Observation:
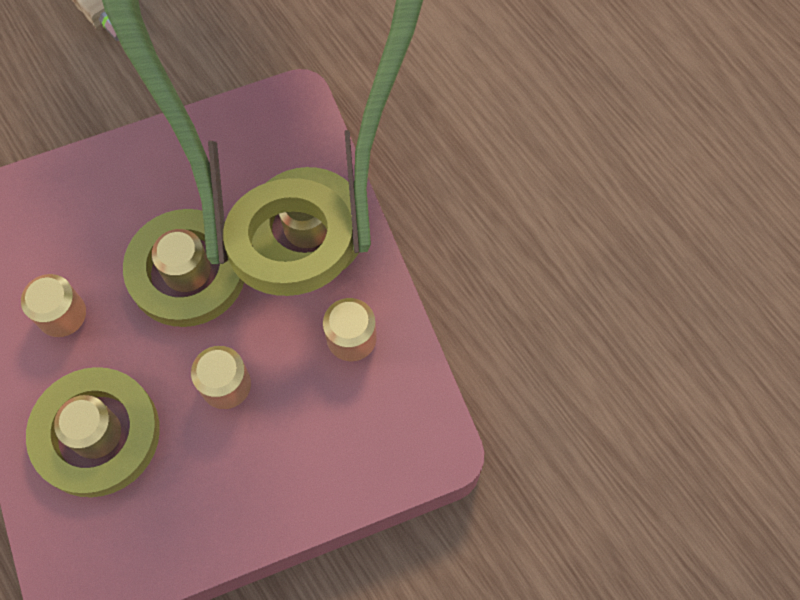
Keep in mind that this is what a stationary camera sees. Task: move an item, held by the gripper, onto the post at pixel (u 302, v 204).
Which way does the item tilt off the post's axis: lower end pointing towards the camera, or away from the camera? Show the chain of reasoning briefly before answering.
If it were straight, the item would be seen about 25° from end-on
It's seen about 36° from end-on
Its back end leans 36 - 25 = 11° away from the camera, so its lower end points towards the camera
Final answer: towards
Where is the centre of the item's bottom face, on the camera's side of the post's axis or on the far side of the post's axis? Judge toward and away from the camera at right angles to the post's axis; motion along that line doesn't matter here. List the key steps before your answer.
Lower end at (290, 242), post at (302, 204)
Gap along the axis ≈ 5.8 mm
Pushed straight on, it lands at (292, 251)
Its miss has a component of 43.1 px towards the camera
Scale that way ≈ 3.0 px/mm
Offset = 43.1 / 3.0 = 14.4 mm
Final answer: camera's side
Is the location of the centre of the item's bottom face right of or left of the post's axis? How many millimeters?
left, 6.1 mm
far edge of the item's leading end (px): (279, 194)
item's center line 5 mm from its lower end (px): (288, 232)
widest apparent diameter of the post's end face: 37 px
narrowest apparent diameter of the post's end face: 33 px
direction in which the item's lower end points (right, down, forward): [0.03, 0.54, 0.84]
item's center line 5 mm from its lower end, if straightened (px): (288, 235)
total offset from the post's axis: 15.6 mm
